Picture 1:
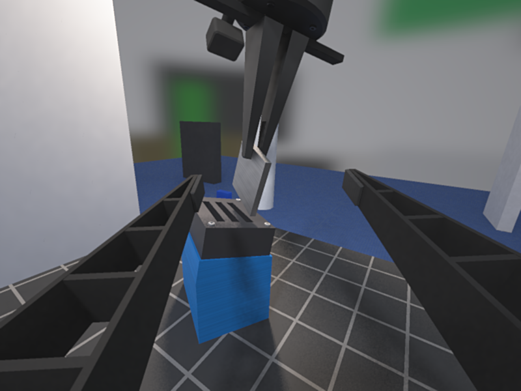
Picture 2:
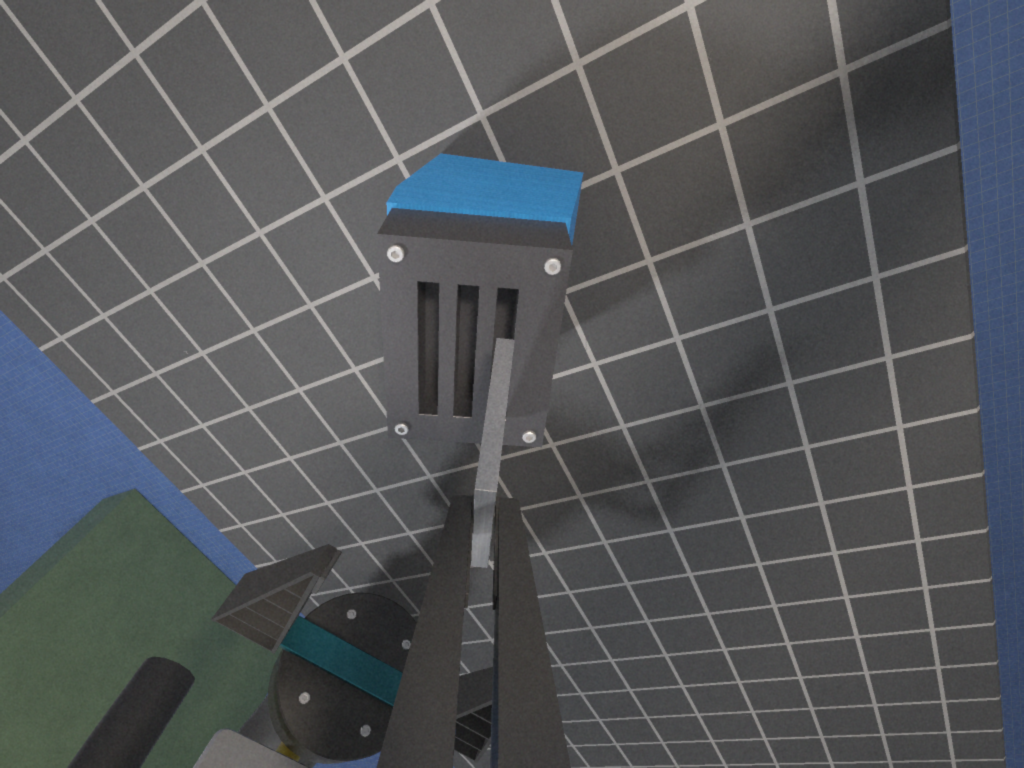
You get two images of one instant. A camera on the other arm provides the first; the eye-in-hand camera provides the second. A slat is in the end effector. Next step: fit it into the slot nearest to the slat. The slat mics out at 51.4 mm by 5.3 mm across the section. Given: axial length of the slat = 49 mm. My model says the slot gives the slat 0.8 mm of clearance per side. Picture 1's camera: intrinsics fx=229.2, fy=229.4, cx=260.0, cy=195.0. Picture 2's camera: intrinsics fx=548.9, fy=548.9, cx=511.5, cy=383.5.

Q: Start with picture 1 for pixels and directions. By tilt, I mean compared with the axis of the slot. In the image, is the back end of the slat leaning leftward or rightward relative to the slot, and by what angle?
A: Rightward, 3°
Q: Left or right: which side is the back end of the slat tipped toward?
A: Right
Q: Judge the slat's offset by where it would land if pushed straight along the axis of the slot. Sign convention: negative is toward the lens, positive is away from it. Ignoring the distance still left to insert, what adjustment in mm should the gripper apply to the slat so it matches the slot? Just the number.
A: 3.8
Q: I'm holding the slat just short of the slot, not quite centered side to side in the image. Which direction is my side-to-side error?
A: Rightward.
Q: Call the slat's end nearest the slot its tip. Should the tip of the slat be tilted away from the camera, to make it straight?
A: No
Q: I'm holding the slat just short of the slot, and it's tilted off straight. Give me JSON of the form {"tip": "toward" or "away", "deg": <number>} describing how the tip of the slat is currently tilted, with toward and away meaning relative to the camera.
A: {"tip": "away", "deg": 17}
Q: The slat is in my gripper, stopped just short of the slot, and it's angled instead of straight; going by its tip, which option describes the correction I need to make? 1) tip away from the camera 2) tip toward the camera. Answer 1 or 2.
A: 2
